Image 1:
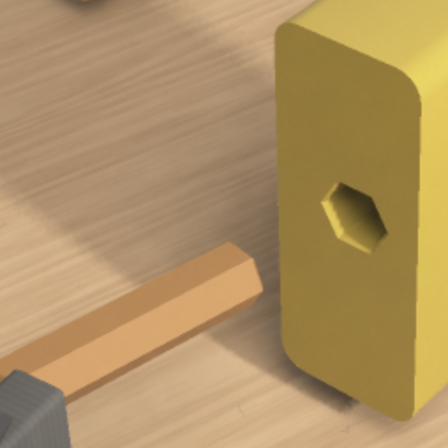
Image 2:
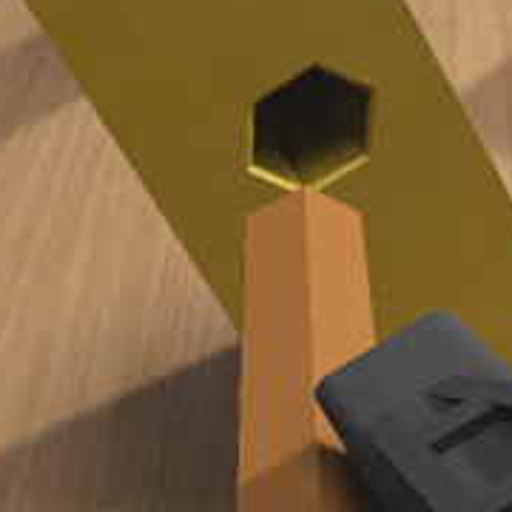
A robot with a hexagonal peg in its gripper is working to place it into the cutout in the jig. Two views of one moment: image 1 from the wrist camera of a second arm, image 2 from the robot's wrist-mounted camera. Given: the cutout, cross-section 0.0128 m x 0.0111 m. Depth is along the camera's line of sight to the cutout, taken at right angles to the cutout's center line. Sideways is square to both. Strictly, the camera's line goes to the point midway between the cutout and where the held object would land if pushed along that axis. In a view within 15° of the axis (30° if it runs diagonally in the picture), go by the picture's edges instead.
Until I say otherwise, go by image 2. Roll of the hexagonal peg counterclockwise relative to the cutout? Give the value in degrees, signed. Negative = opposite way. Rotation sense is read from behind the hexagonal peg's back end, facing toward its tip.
0
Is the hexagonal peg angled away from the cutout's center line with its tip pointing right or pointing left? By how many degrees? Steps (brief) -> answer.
Tip at x=300, y=239
30 mm back along its center line: x=306, y=400
If it were straight, that would be at x=384, y=380
The difference has a component of 69.2 px left
At about 13.62 px/mm, that's 69.2 / 13.62 = 5.1 mm
Its back end leans asin(5.1 / 30) = 10° that way, so its tip points right
Answer: Right, 10 degrees
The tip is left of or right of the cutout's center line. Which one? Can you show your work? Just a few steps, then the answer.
Tip at x=300, y=239, cutout at x=310, y=131
Gap along the axis ≈ 21.2 mm
Pushed straight in, it lands at x=257, y=167
Its miss has a component of 45.1 px left
Scale that way ≈ 10.02 px/mm
Offset = 45.1 / 10.02 = 4.5 mm
Answer: Left
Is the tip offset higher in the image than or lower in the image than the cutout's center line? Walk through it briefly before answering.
Tip at x=300, y=239, cutout at x=310, y=131
Gap along the axis ≈ 21.2 mm
Pushed straight in, it lands at x=257, y=167
Its miss has a component of 39.4 px down in the image
Scale that way ≈ 9.82 px/mm
Offset = 39.4 / 9.82 = 4.0 mm
Answer: Lower
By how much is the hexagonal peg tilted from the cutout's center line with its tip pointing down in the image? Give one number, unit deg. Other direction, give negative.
-4
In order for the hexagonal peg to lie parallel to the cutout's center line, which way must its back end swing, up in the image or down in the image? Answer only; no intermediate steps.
Up
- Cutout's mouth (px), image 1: x=354, y=217
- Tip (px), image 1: x=243, y=271
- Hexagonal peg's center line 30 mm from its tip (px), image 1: x=90, y=352
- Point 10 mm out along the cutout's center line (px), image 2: x=333, y=161
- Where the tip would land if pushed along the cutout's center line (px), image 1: x=325, y=205
